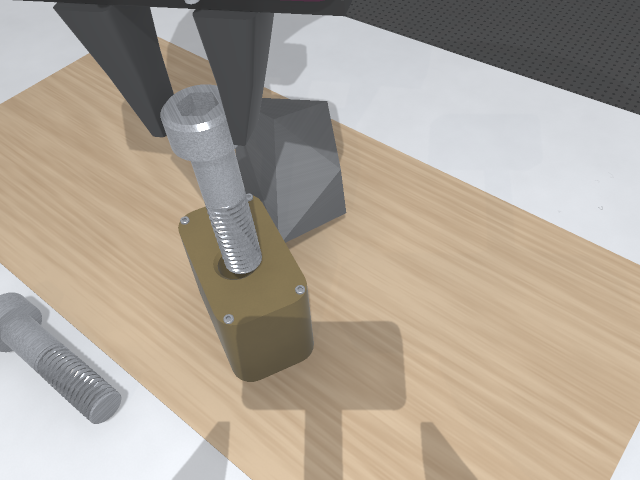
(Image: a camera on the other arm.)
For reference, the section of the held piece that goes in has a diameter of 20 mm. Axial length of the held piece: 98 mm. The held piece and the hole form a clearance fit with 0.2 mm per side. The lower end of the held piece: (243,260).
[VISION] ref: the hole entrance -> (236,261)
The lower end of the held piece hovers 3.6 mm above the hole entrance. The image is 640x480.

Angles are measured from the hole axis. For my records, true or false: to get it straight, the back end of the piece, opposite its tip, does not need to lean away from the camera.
True
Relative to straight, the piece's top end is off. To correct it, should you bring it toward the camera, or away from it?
toward
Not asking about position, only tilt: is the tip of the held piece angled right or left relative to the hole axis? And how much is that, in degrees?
Right, 2.1 degrees
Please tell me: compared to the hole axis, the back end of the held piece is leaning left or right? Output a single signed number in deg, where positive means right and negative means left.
-2.1
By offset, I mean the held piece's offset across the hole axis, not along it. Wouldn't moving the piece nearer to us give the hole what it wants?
No
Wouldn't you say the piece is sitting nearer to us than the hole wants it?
Yes
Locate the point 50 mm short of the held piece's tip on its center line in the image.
(223,190)
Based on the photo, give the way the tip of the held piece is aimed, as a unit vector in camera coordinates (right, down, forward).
[0.09, 0.67, 0.74]
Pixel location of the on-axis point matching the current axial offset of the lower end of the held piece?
(235,257)
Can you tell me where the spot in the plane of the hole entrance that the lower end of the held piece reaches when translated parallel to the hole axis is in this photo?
(244,264)
